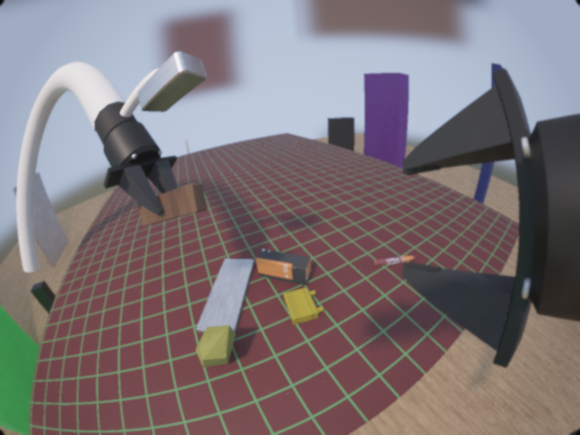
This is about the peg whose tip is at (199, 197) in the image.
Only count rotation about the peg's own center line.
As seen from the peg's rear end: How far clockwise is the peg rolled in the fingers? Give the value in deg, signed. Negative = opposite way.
-11

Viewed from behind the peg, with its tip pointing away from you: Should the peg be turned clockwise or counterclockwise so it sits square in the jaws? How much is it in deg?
Clockwise, 11 degrees

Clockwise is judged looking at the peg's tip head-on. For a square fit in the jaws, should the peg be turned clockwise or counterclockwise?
Counterclockwise
